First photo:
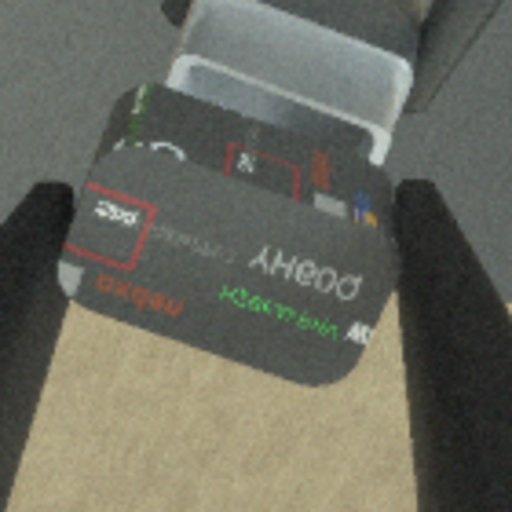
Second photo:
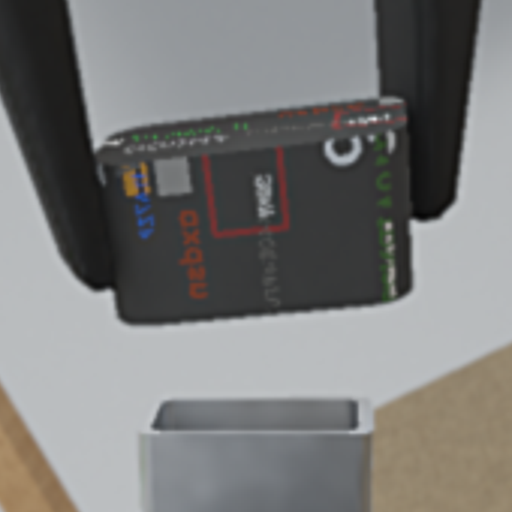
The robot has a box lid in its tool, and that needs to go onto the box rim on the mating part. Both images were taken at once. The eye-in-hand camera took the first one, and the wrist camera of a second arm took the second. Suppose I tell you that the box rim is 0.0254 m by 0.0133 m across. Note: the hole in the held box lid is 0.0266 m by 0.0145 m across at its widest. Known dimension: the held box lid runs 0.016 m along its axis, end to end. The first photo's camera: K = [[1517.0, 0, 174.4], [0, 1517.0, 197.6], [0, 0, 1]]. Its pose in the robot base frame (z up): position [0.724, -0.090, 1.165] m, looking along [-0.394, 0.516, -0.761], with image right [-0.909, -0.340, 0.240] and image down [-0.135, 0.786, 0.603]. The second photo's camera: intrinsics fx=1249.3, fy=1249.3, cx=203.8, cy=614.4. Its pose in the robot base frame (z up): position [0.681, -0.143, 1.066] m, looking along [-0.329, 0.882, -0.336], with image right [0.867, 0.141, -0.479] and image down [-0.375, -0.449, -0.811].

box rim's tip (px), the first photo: (266, 140)
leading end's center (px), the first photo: (235, 197)
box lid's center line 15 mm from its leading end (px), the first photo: (227, 265)
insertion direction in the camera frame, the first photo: [0.20, -0.48, 0.86]
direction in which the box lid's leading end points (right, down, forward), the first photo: [0.08, -0.43, 0.90]
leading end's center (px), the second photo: (266, 288)
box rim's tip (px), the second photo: (256, 414)
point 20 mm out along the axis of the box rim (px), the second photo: (253, 227)
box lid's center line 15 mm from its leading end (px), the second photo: (250, 140)
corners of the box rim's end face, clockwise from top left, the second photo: (150, 397), (371, 396), (374, 434), (133, 434)
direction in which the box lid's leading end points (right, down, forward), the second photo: [0.13, 0.84, 0.52]
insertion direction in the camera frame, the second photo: [0.03, 0.89, 0.45]
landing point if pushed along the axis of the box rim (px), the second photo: (267, 413)
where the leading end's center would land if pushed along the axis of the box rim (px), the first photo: (255, 140)
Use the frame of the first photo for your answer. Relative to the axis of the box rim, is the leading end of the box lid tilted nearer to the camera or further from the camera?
further
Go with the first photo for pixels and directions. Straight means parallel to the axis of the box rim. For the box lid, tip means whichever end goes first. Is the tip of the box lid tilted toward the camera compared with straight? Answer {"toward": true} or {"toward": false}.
{"toward": false}
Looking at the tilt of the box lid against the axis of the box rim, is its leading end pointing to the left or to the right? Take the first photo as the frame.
left
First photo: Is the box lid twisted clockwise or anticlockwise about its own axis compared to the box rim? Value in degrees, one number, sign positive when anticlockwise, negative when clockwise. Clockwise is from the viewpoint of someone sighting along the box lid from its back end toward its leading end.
-1
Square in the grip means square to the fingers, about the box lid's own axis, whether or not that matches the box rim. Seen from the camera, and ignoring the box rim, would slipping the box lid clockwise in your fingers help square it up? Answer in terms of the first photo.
No
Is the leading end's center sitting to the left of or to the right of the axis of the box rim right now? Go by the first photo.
left
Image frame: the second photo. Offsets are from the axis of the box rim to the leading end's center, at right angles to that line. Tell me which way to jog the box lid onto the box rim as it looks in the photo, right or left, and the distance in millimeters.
Left, 1.2 millimeters
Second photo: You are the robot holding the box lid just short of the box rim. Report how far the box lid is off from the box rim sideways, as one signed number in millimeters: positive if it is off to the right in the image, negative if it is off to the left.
+1.2 mm
